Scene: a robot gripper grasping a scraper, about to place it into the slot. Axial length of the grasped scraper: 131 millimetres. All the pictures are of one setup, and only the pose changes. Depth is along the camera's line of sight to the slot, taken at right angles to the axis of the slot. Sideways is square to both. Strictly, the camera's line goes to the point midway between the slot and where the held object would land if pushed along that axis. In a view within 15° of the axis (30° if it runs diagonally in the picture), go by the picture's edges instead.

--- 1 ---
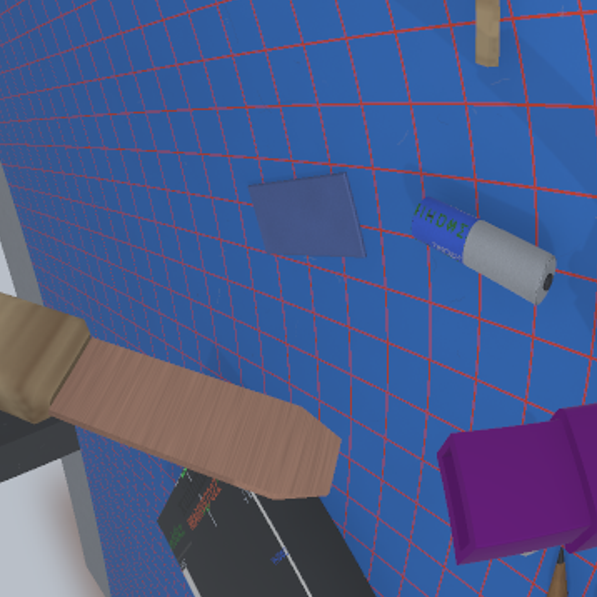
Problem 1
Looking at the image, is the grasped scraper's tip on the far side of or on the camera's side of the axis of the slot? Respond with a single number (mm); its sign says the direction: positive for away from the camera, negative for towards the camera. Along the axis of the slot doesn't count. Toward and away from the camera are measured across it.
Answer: -11.4

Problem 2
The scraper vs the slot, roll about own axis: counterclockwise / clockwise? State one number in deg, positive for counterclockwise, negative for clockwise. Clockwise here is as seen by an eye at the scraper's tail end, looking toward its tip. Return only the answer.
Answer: +2

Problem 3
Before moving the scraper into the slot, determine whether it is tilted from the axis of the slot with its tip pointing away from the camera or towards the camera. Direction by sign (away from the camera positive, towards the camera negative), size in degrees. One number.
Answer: -8
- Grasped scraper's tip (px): [335, 466]
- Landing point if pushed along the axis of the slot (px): [489, 452]

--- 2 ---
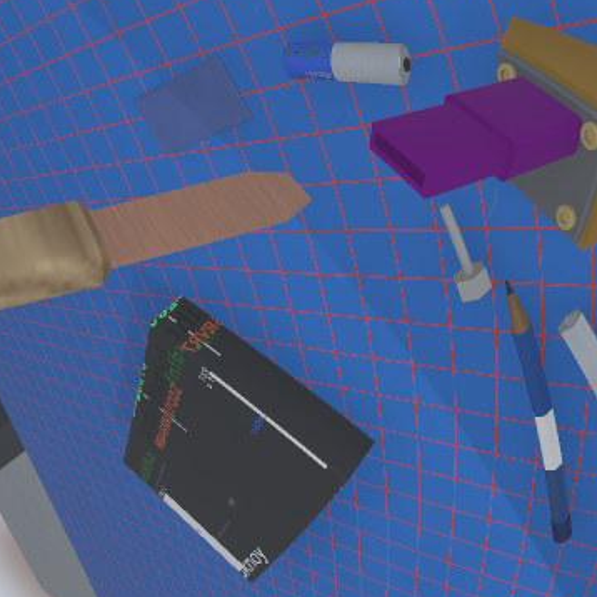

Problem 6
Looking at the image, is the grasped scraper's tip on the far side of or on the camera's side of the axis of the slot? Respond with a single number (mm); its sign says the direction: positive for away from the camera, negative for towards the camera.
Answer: 0.0

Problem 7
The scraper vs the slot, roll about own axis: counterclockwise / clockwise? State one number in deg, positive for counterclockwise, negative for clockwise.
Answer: 0

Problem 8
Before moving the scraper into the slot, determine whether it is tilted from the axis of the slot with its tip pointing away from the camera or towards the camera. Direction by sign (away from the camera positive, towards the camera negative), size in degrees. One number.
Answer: 0
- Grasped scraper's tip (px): [298, 186]
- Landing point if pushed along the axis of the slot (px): [398, 158]

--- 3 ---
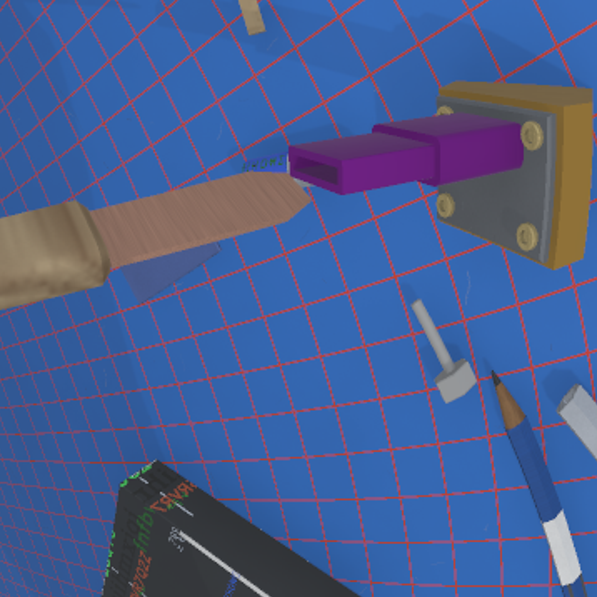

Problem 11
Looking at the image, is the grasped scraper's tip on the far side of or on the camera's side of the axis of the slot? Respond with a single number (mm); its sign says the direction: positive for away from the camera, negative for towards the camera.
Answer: -4.9

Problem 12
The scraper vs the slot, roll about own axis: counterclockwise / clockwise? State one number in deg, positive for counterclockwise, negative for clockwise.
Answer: -21

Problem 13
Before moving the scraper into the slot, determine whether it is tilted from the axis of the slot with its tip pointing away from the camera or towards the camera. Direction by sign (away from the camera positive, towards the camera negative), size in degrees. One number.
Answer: -2
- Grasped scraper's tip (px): [298, 186]
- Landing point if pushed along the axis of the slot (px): [327, 181]

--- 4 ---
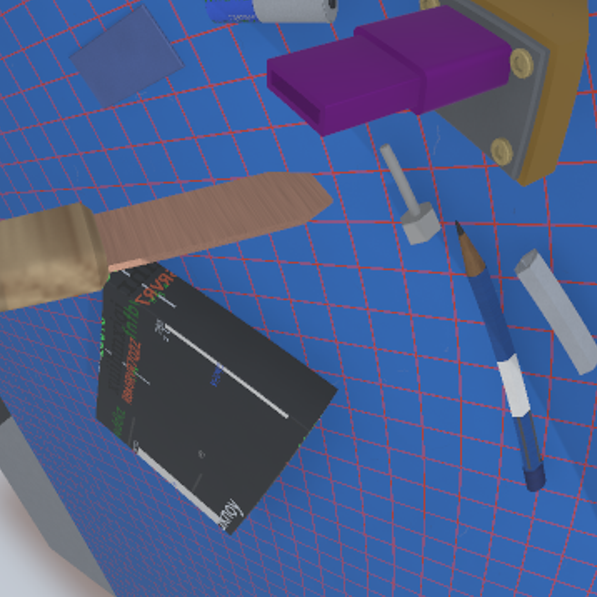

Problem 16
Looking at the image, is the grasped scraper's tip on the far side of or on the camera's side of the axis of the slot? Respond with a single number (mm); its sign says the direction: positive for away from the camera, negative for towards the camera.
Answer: -11.0

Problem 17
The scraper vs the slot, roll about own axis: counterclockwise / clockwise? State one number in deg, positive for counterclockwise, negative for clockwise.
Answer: +7

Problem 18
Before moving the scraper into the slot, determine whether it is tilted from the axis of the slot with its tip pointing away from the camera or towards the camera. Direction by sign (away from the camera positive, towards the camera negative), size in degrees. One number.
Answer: -7
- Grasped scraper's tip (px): [321, 187]
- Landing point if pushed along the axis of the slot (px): [347, 178]

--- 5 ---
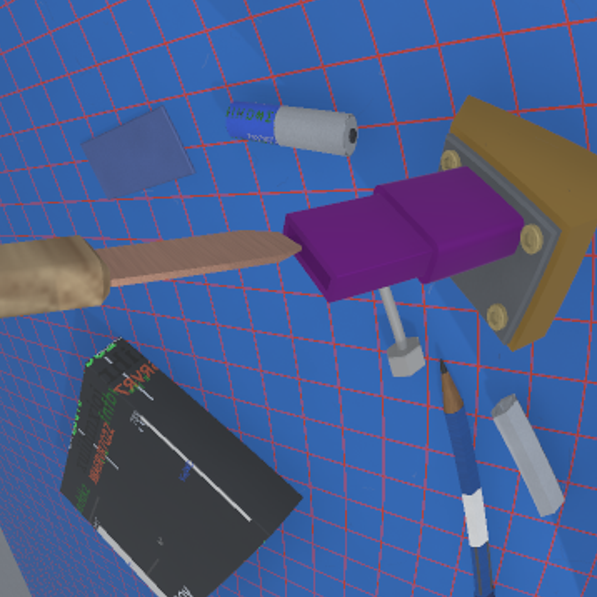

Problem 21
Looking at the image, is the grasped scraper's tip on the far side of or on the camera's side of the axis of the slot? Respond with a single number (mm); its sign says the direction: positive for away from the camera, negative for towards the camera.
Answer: +4.1

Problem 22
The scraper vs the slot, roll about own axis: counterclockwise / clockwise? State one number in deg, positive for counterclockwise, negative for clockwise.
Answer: +17

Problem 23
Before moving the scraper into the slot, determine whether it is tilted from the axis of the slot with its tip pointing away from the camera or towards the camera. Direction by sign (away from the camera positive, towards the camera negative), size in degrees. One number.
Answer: +3
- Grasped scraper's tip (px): [290, 240]
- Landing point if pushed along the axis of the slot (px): [295, 239]

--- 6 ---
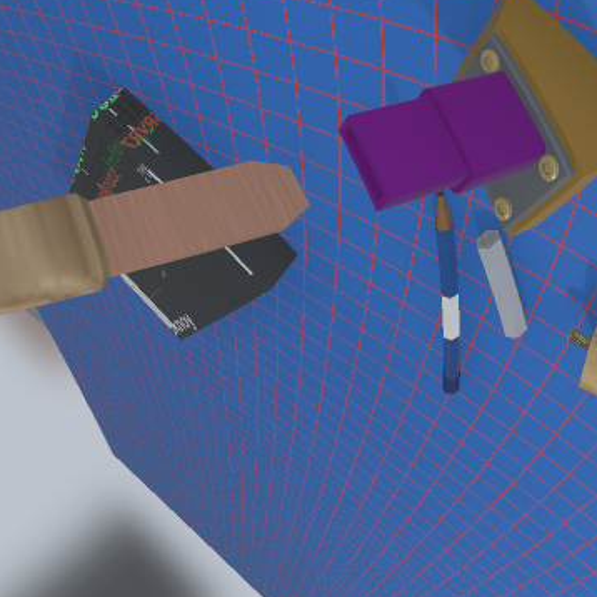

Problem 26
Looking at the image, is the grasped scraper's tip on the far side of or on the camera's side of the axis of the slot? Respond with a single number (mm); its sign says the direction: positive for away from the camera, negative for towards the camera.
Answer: -10.0

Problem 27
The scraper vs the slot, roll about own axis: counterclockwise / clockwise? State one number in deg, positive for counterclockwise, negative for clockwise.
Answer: +8

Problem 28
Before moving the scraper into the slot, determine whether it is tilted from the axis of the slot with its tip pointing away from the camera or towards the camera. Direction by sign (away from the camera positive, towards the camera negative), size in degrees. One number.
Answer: 0
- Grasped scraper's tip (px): [299, 186]
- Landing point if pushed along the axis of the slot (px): [387, 161]
